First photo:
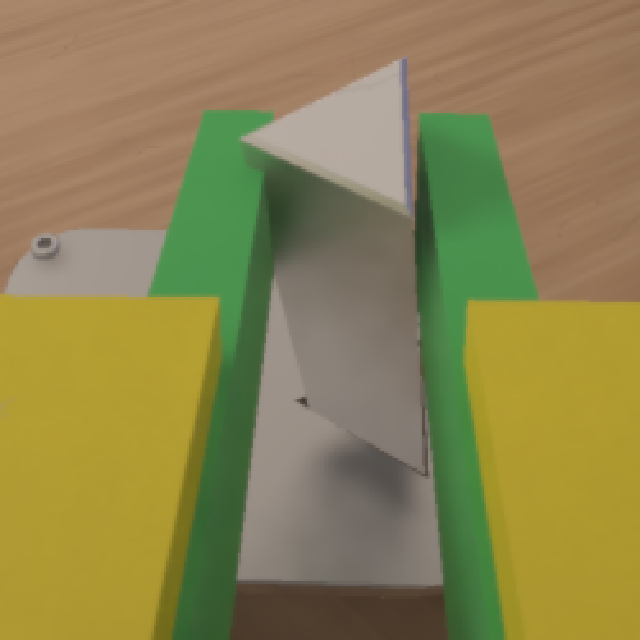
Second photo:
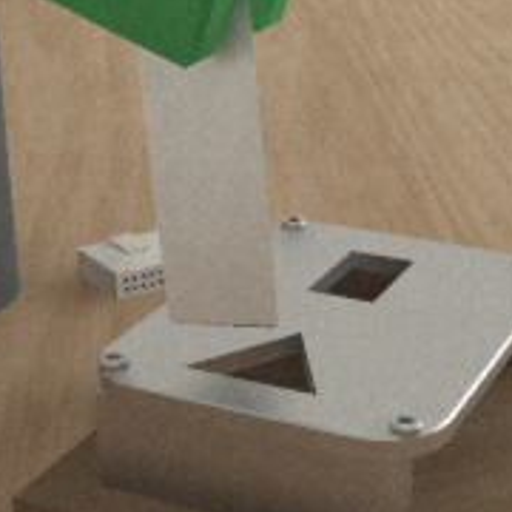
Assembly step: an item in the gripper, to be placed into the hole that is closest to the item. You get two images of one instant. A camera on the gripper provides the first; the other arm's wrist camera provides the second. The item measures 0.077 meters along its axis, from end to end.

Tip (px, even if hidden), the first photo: (384, 409)
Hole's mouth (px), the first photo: (382, 403)
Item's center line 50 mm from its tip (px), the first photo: (366, 257)
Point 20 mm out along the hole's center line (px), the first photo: (386, 337)
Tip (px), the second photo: (238, 316)
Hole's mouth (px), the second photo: (266, 363)
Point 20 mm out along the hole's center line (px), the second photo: (267, 257)
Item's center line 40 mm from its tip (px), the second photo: (214, 82)
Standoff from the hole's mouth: 8.0 mm
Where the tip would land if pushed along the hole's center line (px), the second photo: (238, 358)
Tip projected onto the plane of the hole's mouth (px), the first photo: (382, 434)
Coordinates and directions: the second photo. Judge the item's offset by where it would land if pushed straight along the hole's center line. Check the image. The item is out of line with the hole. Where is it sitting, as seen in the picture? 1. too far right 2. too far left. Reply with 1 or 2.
2
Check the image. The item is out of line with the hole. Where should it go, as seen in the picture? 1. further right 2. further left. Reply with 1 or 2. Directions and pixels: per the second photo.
1
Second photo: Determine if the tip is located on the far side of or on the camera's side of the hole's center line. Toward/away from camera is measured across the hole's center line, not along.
Far side
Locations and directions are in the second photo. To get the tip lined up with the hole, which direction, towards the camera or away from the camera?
Towards
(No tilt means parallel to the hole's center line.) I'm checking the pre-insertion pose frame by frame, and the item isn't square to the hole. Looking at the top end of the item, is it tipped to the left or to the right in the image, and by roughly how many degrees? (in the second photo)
To the left, about 6°
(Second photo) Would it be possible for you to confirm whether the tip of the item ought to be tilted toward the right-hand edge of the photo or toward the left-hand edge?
It ought to be tilted toward the left-hand edge.
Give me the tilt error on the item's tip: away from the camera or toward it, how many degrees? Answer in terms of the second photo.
Toward the camera, 8°
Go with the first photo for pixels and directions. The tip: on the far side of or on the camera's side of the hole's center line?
Camera's side
